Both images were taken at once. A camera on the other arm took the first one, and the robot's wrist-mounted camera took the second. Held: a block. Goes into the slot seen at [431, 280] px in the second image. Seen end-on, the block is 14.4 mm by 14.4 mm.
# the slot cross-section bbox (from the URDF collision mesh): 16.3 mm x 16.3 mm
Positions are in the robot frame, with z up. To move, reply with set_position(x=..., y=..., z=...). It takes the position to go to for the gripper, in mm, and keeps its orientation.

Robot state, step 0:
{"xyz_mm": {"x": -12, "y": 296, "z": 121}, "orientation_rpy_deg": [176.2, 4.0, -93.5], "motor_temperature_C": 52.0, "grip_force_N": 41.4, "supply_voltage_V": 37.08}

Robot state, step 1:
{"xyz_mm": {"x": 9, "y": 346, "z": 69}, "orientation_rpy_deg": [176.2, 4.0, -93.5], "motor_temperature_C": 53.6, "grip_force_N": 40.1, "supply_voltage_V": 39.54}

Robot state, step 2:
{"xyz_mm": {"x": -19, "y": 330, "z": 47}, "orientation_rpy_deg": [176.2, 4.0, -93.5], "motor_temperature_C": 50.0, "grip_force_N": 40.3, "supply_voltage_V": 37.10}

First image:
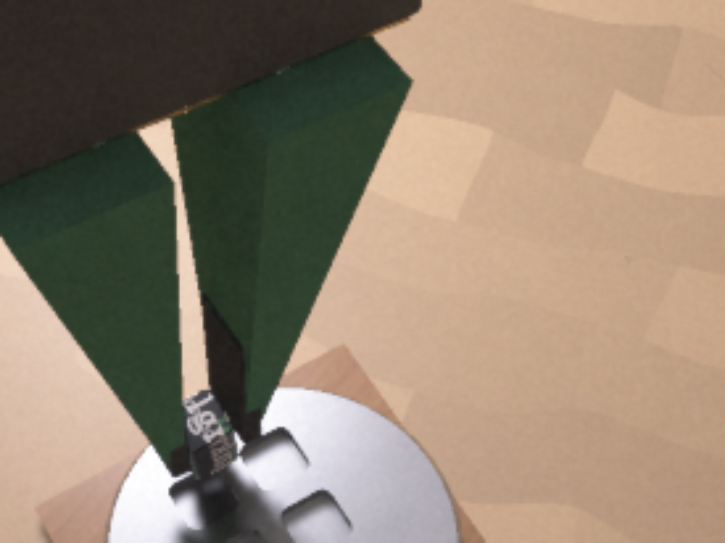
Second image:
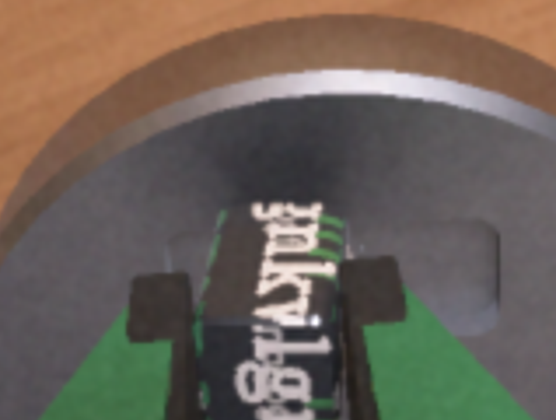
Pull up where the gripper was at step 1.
{"x": 9, "y": 346, "z": 69}

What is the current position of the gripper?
{"x": -19, "y": 330, "z": 47}

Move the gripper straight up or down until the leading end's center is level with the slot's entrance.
set_position(x=-19, y=330, z=40)

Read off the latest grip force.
40.3 N
